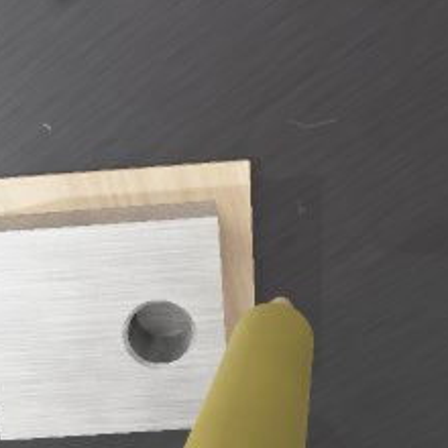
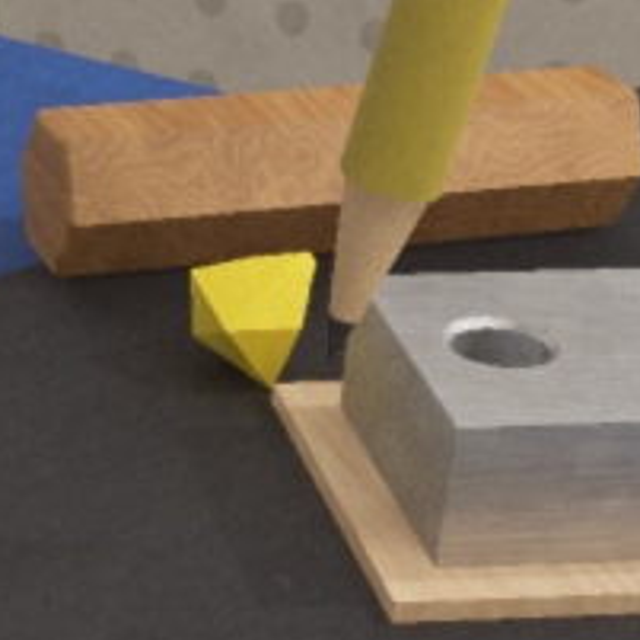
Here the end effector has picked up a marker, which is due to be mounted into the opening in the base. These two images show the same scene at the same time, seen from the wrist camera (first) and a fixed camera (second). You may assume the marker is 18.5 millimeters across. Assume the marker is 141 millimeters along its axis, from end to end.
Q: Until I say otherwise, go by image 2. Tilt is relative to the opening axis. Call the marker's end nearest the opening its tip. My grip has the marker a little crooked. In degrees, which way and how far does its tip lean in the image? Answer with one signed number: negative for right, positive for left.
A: 10°
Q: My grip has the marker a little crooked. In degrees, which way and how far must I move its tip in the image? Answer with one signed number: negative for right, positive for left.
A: -10°
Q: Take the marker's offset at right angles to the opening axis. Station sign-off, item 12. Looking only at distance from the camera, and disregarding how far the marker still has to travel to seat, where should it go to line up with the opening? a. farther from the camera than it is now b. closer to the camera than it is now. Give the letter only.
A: a
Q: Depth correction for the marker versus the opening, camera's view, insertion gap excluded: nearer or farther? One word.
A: farther
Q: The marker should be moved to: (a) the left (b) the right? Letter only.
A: b
